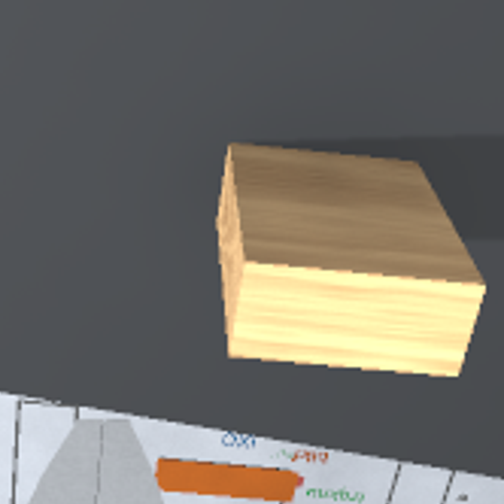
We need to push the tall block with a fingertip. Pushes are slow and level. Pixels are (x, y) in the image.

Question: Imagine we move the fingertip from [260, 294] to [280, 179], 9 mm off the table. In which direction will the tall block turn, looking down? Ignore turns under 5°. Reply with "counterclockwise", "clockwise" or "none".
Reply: clockwise
